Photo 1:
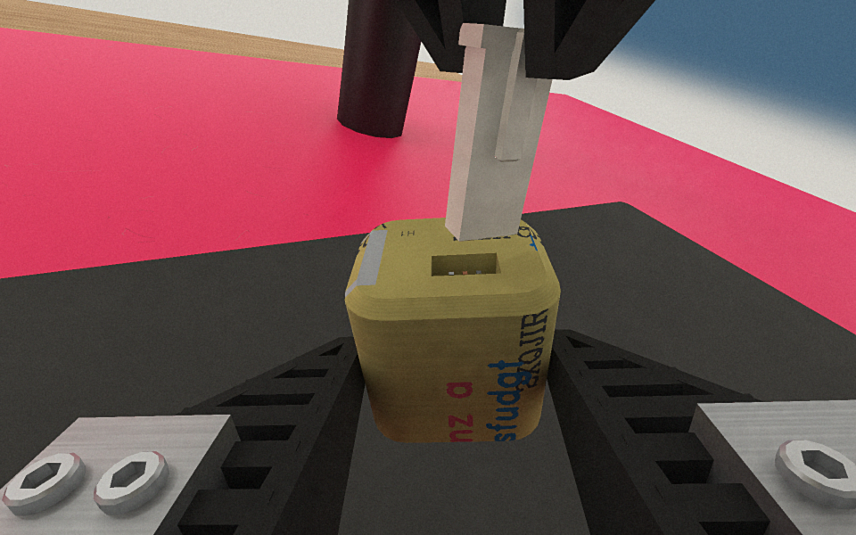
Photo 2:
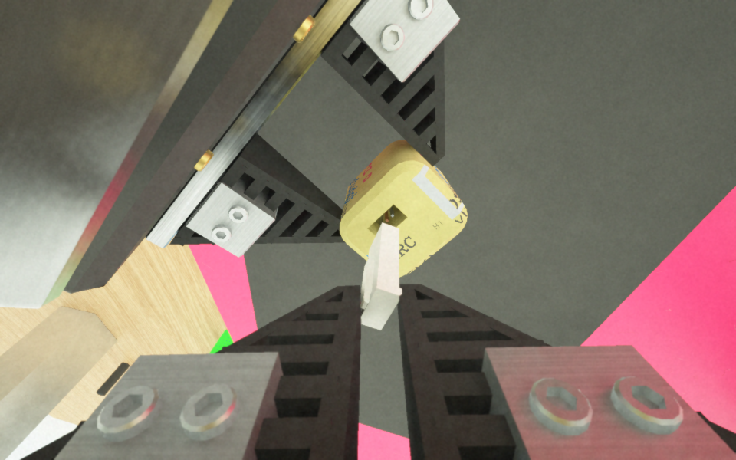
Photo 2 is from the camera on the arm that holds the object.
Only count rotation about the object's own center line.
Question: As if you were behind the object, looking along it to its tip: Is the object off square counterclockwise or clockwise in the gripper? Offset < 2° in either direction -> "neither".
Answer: clockwise
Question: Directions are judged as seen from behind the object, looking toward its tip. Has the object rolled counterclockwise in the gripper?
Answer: no
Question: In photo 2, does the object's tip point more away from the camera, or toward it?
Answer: away
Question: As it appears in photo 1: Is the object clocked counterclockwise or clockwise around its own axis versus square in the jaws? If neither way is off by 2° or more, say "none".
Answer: clockwise
